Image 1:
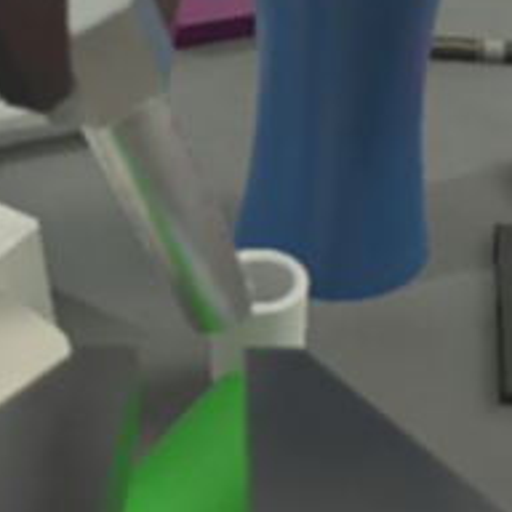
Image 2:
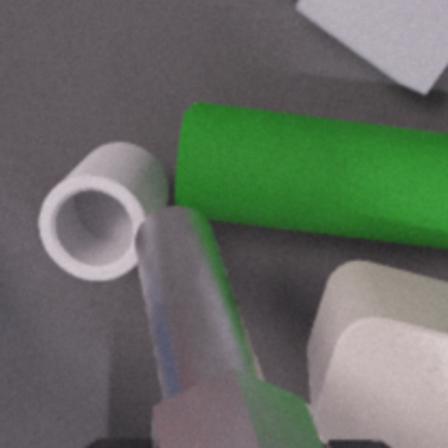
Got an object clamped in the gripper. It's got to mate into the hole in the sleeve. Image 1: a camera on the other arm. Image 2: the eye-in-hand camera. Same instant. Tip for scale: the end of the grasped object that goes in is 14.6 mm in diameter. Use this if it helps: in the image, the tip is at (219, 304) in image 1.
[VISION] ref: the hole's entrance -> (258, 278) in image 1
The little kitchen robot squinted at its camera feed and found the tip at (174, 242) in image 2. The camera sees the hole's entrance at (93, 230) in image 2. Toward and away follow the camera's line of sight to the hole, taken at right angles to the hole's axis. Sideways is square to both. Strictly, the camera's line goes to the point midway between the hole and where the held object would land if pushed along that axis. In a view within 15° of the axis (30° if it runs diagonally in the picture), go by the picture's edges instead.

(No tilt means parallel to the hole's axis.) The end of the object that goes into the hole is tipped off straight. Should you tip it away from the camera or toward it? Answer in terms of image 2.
away
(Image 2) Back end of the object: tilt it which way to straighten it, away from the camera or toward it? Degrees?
Toward the camera, 4°
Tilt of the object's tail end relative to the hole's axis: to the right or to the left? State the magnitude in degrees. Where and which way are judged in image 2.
right, 18°
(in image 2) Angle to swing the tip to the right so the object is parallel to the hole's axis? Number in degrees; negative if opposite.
18
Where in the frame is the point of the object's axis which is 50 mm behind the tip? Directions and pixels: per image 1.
(119, 100)
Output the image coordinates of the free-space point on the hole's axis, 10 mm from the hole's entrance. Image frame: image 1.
(258, 240)
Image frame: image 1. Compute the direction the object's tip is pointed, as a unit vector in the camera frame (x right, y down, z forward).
[0.32, 0.68, 0.66]
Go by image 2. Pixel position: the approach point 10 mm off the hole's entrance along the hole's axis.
(82, 246)
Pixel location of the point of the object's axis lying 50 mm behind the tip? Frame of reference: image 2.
(222, 421)
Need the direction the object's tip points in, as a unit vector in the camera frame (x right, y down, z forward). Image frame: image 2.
[-0.21, -0.60, 0.77]
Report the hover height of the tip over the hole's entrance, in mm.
4.8 mm
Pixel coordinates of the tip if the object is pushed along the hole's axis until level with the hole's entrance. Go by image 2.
(177, 234)
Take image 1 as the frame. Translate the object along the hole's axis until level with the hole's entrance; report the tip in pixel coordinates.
(219, 323)
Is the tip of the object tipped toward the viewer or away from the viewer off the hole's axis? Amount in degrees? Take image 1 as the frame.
away, 6°
